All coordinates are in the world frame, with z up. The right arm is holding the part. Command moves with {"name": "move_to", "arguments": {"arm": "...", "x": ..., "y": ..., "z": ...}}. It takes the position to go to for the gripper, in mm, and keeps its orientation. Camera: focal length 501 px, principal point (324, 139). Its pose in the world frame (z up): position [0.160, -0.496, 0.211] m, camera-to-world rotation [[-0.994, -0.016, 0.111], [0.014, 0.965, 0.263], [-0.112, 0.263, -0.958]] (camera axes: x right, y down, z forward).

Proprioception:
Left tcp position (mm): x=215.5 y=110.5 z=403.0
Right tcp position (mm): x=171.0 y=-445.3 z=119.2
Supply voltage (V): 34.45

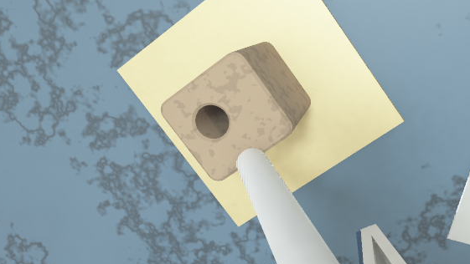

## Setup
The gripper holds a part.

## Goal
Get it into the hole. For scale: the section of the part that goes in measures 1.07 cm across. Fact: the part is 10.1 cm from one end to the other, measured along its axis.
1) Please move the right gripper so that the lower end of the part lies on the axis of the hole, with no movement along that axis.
{"name": "move_to", "arguments": {"arm": "right", "x": 185.0, "y": -458.6, "z": 119.2}}
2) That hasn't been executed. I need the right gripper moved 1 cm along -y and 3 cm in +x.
{"name": "move_to", "arguments": {"arm": "right", "x": 201.0, "y": -455.3, "z": 119.2}}
